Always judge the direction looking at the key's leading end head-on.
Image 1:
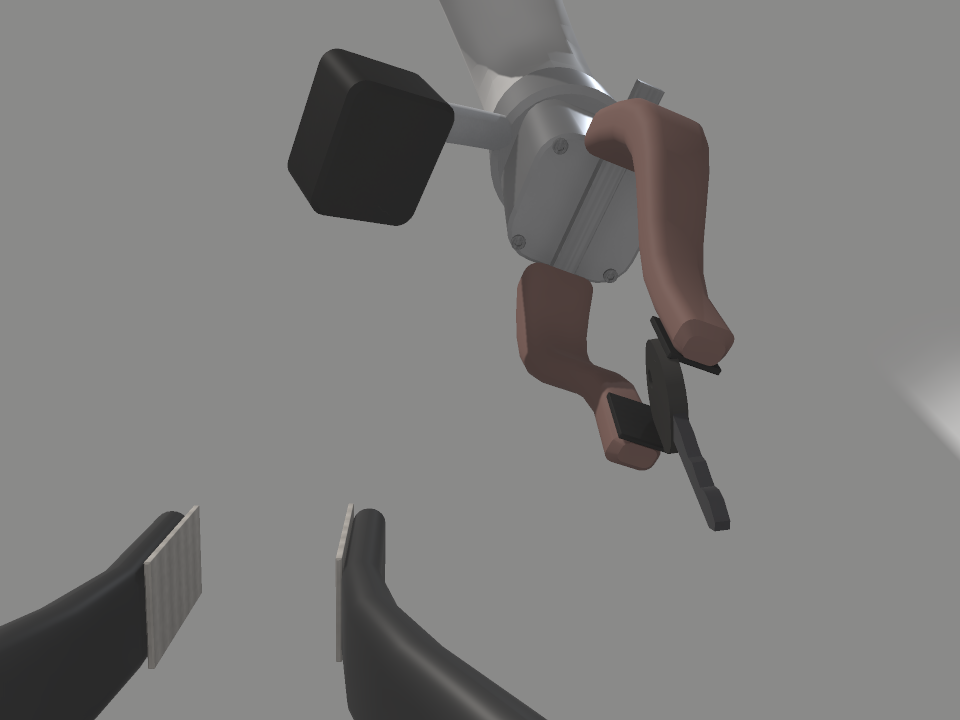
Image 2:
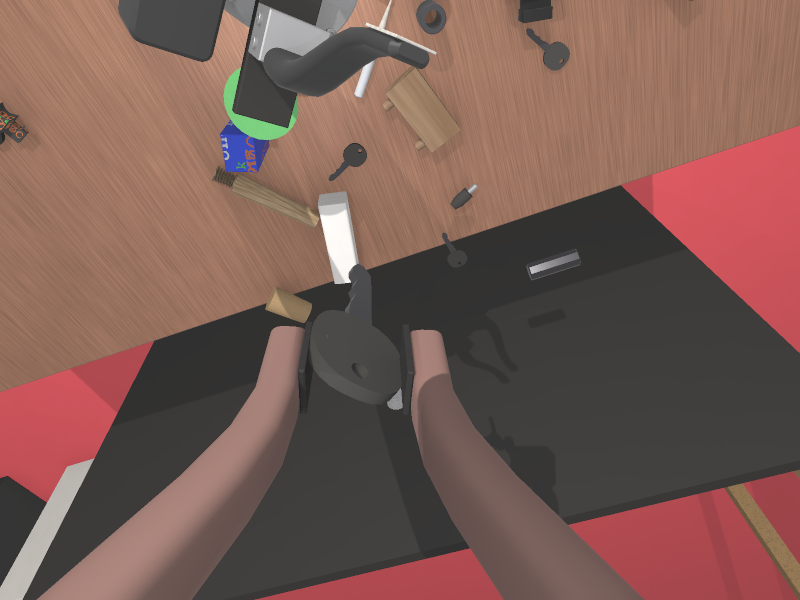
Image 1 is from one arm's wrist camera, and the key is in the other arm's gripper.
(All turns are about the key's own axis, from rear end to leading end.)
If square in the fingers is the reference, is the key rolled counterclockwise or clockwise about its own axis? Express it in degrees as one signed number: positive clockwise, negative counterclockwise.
-31
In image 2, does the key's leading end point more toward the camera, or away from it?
away
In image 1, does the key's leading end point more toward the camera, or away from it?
toward
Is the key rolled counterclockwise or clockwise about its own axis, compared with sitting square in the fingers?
counterclockwise
